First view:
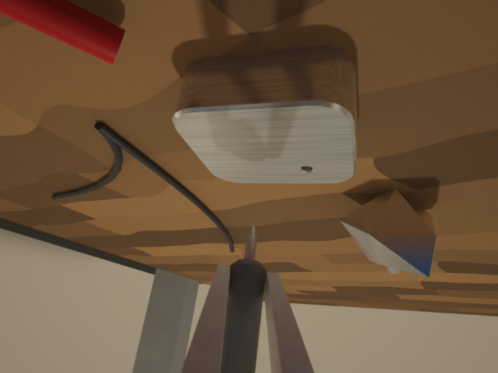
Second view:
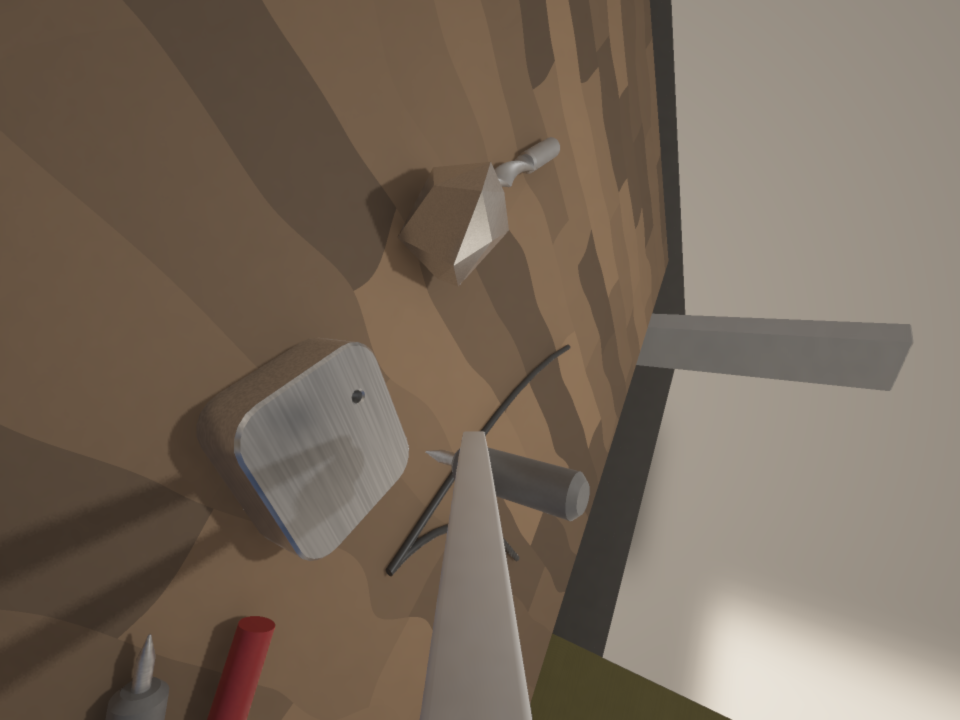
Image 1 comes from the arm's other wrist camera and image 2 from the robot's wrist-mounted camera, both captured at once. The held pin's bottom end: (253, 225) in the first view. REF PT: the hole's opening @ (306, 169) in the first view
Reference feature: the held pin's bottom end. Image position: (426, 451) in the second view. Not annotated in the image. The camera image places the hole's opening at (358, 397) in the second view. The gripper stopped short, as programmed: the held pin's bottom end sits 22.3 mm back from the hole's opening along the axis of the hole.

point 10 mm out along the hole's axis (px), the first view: (304, 194)
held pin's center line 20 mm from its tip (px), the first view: (246, 281)
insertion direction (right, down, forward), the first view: [0.13, -0.91, 0.39]
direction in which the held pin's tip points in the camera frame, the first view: [0.13, -0.90, 0.42]
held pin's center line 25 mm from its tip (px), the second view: (492, 471)
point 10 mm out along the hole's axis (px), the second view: (380, 401)
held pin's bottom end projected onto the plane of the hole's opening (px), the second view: (376, 437)
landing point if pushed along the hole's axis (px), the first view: (261, 170)
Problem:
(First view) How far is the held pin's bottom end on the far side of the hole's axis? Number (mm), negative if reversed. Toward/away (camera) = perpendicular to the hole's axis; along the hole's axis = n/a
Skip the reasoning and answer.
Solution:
4.5
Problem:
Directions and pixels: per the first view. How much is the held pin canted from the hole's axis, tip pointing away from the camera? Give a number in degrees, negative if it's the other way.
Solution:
2
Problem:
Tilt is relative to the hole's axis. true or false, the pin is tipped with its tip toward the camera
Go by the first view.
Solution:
false
